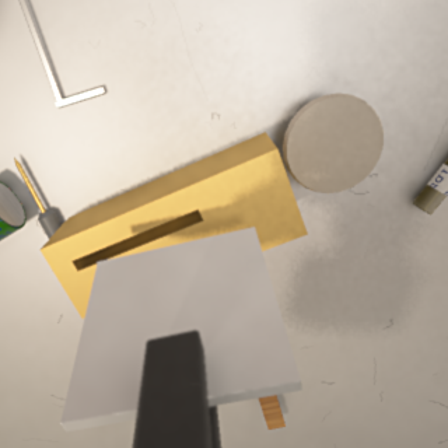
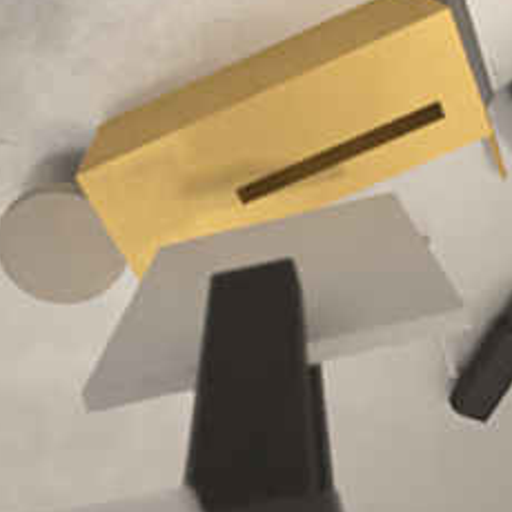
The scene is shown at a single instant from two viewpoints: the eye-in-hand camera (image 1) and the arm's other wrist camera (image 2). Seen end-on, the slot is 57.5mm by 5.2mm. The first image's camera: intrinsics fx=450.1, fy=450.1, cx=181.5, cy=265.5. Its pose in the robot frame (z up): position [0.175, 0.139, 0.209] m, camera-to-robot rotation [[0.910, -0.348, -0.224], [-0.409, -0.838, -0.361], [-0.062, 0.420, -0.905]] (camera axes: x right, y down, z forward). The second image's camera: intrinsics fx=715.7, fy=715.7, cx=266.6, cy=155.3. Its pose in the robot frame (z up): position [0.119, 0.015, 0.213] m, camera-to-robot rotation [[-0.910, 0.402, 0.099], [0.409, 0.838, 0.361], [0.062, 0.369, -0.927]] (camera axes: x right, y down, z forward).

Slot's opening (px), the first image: [135, 241]
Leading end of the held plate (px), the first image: [175, 248]
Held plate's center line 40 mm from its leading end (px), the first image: [177, 328]
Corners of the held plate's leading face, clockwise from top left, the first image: [97, 261], [254, 226], [256, 234], [100, 269]
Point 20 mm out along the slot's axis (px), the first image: [127, 261]
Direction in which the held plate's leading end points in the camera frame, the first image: [-0.02, -0.58, 0.82]
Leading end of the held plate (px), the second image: [276, 225]
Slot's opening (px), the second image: [339, 153]
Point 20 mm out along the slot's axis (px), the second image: [352, 185]
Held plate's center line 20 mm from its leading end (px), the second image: [275, 254]
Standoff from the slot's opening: 24.5 mm
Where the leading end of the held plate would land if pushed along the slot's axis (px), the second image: [269, 182]
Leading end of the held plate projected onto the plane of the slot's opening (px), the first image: [180, 224]
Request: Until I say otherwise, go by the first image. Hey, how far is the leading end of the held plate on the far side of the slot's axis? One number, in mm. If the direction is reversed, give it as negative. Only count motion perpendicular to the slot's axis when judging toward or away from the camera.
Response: -12.7
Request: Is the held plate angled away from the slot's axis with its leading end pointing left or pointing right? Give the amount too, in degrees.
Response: Left, 8 deg
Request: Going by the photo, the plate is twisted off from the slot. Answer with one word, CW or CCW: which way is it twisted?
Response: CW
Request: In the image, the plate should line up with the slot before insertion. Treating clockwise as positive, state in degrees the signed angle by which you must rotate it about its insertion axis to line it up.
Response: -10°
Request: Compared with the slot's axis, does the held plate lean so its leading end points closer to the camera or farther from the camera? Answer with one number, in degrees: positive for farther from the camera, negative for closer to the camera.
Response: -9
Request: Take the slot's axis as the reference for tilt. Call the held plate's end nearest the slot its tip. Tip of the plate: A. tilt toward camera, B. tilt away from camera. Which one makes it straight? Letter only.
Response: B
